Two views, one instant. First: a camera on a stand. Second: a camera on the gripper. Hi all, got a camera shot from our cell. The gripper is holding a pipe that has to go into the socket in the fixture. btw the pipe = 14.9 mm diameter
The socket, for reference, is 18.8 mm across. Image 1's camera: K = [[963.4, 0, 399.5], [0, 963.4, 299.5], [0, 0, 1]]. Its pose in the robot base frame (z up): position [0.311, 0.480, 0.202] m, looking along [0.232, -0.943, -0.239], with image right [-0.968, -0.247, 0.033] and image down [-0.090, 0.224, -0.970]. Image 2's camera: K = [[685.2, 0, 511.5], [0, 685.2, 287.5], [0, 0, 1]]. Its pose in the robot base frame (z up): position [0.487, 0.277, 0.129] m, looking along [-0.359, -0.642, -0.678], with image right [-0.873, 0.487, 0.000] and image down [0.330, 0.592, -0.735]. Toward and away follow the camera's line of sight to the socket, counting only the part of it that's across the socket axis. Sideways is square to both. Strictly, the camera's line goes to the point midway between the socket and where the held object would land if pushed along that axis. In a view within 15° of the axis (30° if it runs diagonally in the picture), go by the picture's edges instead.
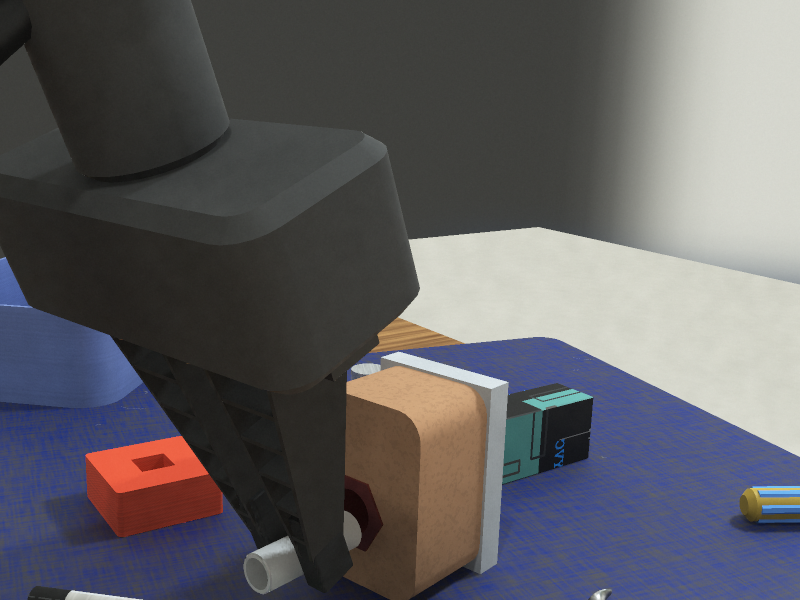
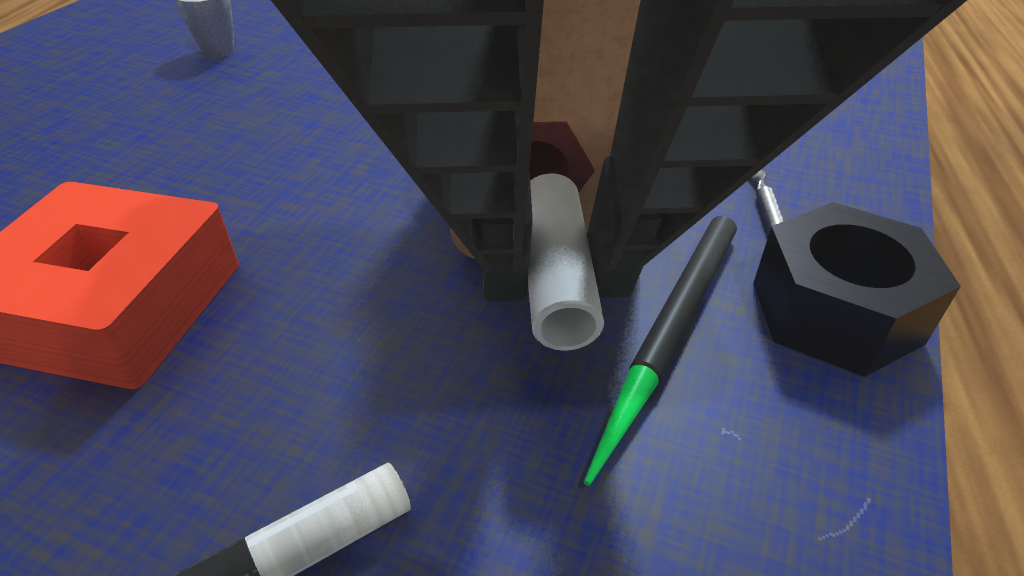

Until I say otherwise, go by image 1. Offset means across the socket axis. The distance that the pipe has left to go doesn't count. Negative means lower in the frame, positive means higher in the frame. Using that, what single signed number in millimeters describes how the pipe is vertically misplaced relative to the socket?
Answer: -5.4 mm

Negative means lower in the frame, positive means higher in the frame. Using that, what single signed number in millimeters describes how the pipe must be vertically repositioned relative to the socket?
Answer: +5.4 mm

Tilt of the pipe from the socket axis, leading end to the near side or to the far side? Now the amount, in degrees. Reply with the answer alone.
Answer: 1° to the near side

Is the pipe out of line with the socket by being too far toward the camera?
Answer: Yes

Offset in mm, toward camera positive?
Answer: 0.8 mm
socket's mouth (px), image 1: (350, 512)
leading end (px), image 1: (347, 529)
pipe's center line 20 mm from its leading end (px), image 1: (309, 548)
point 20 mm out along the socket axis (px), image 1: (314, 529)
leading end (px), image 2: (549, 198)
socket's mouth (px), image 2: (532, 173)
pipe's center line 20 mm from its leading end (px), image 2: (556, 248)
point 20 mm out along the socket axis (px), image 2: (539, 220)
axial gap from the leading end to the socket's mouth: 5.9 mm
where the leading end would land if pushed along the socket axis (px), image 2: (547, 185)
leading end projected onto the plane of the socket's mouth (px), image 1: (357, 524)

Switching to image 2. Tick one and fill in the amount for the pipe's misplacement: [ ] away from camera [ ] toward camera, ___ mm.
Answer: Away from camera, 4.4 mm

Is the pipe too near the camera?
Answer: No
